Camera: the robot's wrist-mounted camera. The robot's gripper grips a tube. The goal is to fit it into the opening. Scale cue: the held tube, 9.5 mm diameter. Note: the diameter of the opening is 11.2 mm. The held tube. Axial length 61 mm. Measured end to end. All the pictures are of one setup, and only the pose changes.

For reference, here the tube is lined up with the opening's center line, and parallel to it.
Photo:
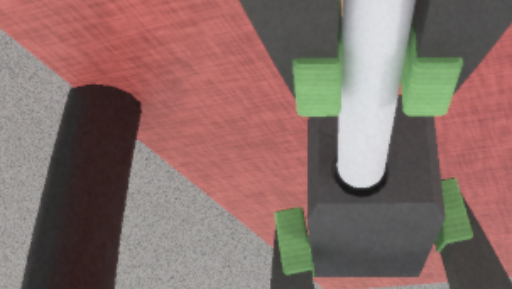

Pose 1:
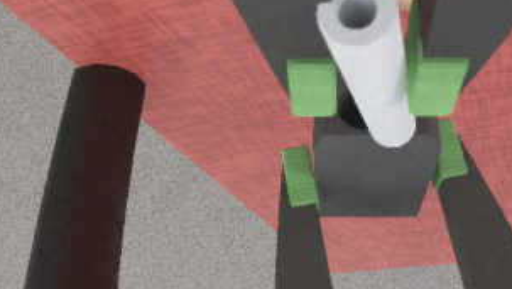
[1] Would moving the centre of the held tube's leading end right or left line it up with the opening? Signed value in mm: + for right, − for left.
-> -6.8
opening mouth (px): (362, 105)
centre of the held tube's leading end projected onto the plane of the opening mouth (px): (390, 135)
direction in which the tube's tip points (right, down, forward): [0.18, 0.29, 0.94]

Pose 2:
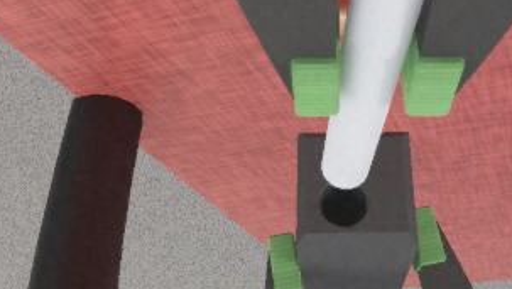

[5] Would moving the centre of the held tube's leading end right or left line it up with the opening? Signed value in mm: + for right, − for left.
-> 0.1
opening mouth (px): (343, 202)
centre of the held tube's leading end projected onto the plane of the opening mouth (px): (343, 204)
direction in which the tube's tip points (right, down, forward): [-0.06, 0.54, 0.84]

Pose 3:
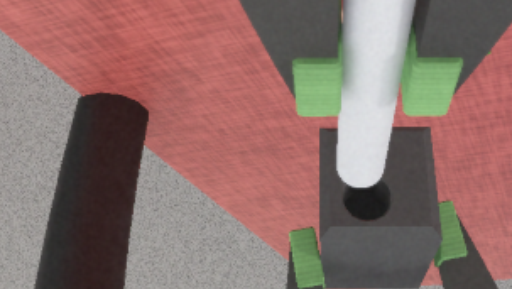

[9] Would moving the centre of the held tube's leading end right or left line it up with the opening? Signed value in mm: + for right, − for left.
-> 2.2
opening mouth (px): (366, 196)
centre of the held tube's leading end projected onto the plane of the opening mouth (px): (356, 202)
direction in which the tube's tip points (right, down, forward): [0.02, 0.54, 0.84]

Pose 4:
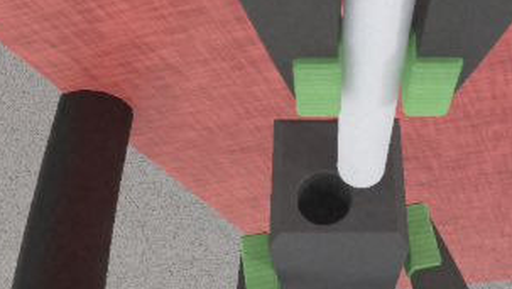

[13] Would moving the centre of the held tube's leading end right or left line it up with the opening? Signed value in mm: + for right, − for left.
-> -7.2
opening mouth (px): (323, 197)
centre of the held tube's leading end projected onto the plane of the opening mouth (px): (360, 171)
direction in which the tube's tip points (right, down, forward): [0.02, 0.54, 0.84]

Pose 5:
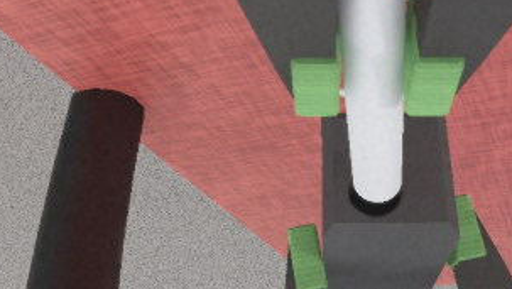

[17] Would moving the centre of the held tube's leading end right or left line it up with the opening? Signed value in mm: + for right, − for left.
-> -0.2
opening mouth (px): (374, 189)
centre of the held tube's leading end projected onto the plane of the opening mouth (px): (375, 189)
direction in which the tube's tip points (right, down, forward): [0.09, 0.61, 0.78]
